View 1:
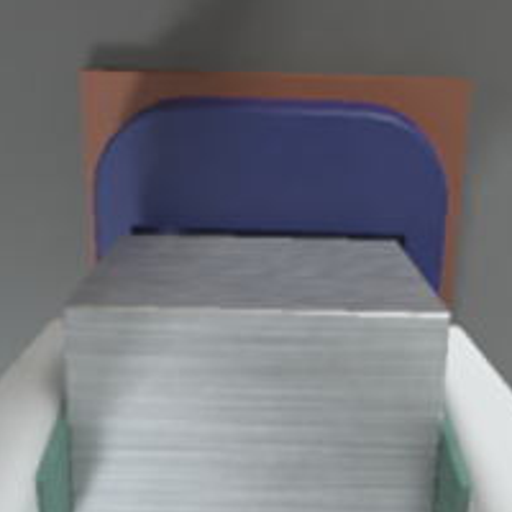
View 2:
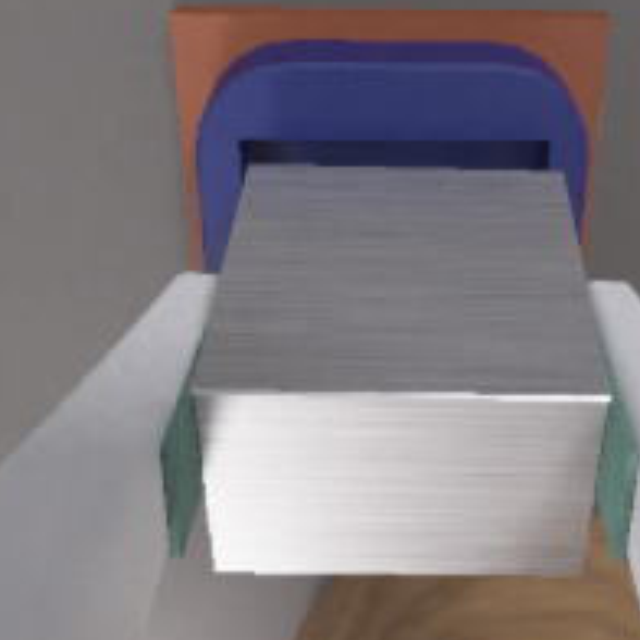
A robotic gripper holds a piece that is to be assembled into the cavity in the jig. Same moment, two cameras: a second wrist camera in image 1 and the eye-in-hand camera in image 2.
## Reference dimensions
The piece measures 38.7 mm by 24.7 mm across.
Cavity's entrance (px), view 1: (266, 314)
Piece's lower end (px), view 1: (257, 322)
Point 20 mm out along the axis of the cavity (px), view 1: (259, 365)
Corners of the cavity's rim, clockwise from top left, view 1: (130, 225), (406, 234), (394, 397), (136, 388)
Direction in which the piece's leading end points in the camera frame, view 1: [-0.02, -0.30, 0.95]
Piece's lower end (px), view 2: (405, 251)
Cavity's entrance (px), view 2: (395, 231)
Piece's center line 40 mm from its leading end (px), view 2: (401, 464)
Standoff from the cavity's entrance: 4.9 mm
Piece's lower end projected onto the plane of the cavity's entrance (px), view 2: (403, 234)
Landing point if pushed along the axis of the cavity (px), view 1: (259, 311)
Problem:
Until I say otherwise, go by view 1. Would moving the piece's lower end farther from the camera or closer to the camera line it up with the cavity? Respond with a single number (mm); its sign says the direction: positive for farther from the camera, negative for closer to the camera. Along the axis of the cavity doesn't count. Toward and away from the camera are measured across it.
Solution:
0.3
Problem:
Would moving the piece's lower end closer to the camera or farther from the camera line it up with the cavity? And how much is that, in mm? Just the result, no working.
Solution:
Farther, 0.3 mm
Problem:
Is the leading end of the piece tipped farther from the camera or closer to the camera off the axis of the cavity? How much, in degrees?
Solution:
Farther, 6°
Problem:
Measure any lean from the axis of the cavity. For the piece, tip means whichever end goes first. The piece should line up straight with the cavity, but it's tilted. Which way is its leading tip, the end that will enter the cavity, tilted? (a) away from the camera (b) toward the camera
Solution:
a
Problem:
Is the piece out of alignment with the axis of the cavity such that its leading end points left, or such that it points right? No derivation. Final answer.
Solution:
Left
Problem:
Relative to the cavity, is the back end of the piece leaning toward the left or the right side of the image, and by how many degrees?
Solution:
Toward the right side, 2 degrees
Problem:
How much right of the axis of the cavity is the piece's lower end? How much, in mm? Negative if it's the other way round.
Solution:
-1.2
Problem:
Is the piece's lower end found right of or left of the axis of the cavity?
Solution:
Left
